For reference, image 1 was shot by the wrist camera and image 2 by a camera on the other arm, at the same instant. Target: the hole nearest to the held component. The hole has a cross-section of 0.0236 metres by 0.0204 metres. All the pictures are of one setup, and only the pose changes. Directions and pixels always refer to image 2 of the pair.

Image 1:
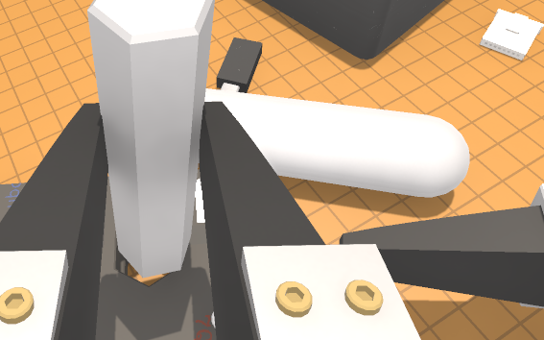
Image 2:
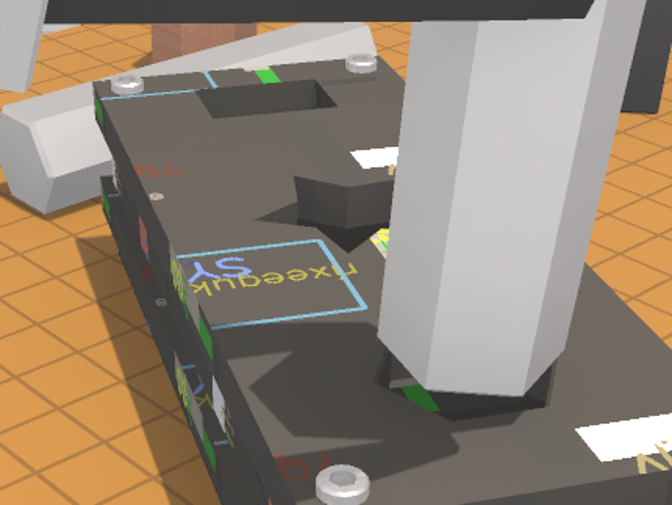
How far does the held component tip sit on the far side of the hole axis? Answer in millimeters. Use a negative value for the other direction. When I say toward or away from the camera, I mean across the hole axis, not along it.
-3

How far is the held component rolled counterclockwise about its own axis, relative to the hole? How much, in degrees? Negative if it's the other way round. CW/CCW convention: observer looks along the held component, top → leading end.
-19

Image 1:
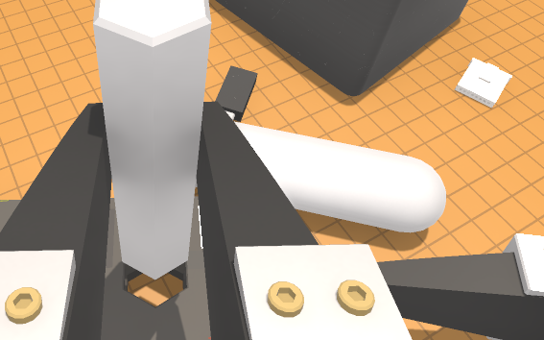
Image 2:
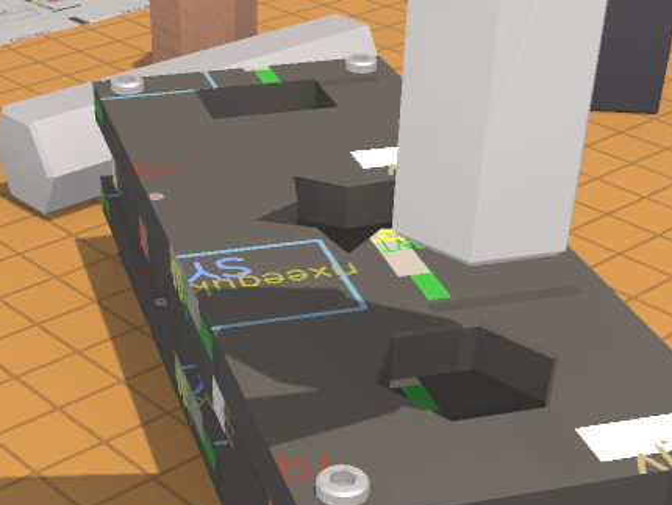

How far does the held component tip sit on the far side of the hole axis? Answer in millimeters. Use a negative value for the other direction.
0

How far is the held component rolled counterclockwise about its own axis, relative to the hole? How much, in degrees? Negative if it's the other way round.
0

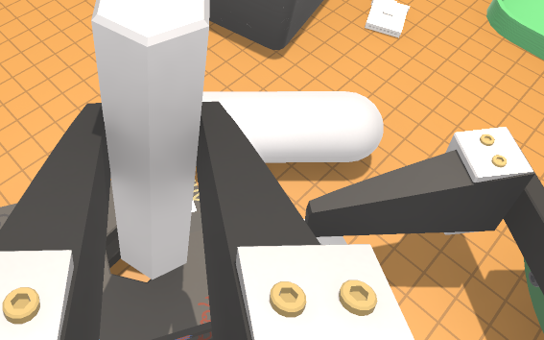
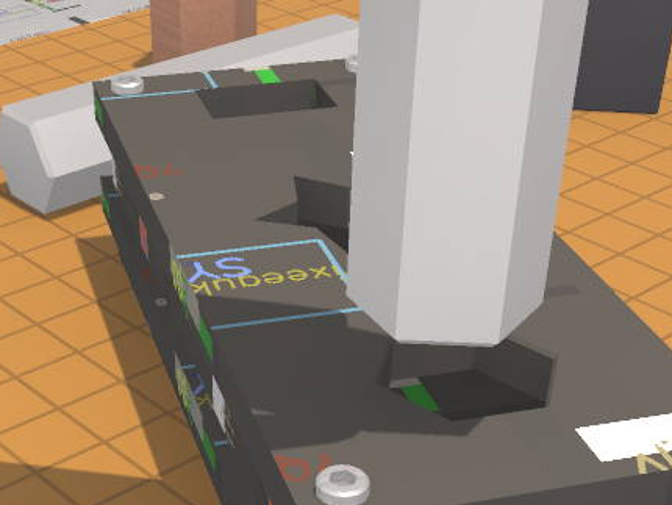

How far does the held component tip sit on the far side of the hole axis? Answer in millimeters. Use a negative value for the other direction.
-6

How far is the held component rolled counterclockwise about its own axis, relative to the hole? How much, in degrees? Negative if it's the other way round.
-20

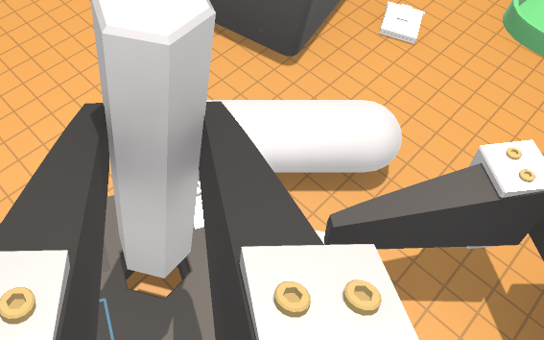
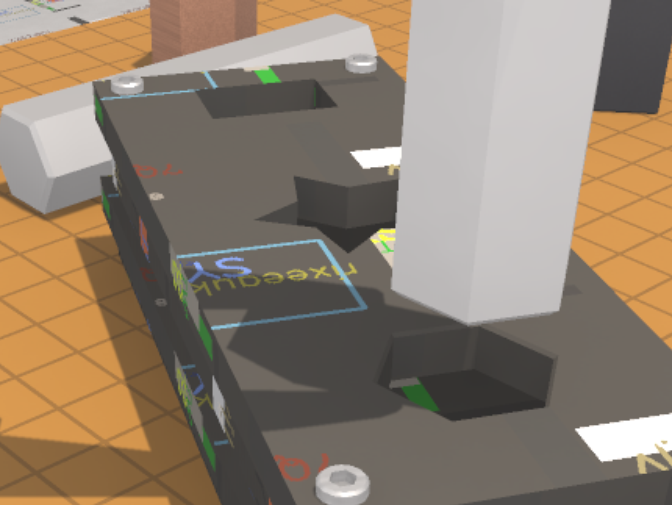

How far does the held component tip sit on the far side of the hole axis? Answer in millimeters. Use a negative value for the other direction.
0

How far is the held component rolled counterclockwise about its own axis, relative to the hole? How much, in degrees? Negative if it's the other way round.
0

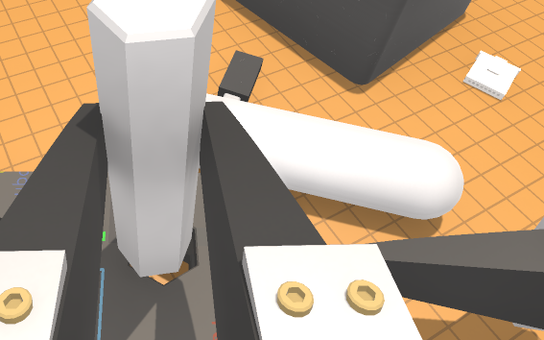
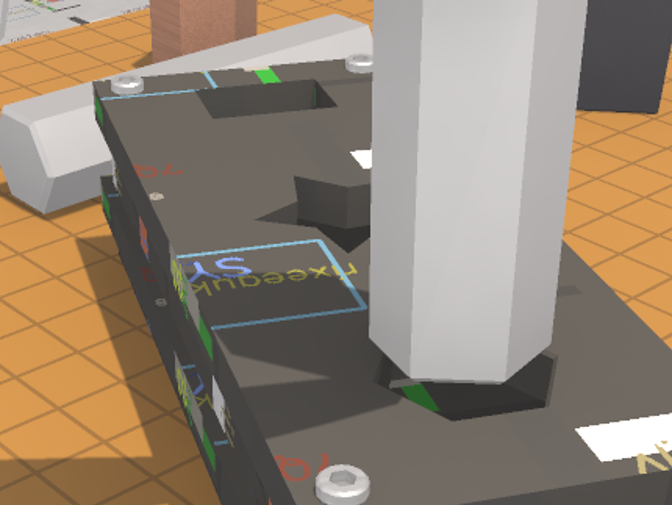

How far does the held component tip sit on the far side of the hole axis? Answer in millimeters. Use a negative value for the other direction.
2

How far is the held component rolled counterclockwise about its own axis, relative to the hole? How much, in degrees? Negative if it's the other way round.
-23

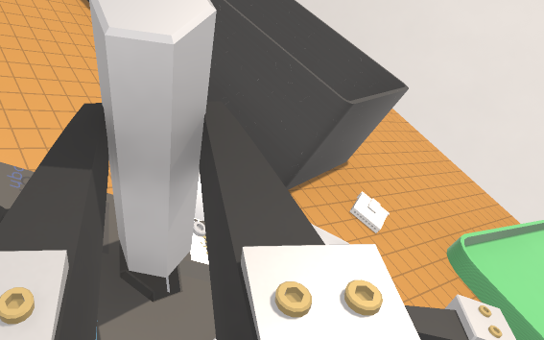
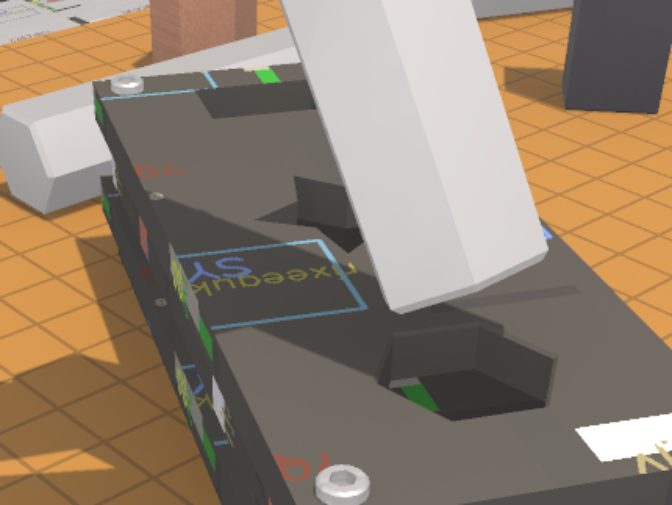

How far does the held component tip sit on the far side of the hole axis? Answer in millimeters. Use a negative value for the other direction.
3

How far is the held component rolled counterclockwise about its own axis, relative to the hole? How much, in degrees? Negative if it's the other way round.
18
